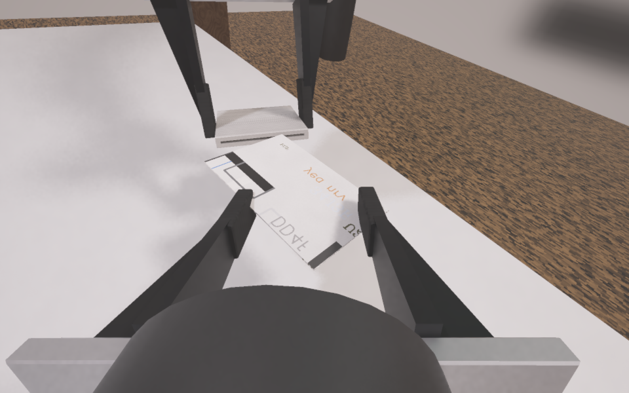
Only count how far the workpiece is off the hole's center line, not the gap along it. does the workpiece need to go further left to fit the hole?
no

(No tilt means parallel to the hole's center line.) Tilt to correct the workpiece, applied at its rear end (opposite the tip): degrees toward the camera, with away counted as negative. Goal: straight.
17°

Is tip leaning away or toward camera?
toward

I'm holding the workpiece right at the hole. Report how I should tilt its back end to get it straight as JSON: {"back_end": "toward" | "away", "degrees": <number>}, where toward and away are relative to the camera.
{"back_end": "toward", "degrees": 17}

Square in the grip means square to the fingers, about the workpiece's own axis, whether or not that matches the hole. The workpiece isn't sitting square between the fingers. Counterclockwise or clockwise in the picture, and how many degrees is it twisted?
Clockwise, 14°

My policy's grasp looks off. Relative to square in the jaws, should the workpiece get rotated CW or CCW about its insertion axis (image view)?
CCW

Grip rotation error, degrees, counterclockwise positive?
-14°

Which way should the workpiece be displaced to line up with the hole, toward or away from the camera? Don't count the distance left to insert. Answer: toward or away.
away

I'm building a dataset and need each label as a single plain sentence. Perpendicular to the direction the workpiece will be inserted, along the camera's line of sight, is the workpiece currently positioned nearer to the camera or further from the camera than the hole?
It is positioned nearer to the camera.

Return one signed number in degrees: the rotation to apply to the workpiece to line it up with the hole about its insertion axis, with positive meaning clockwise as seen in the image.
-2

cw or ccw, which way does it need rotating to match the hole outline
ccw

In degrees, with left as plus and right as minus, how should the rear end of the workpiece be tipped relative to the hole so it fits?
+27°

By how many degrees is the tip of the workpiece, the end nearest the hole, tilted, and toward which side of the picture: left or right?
27° to the left
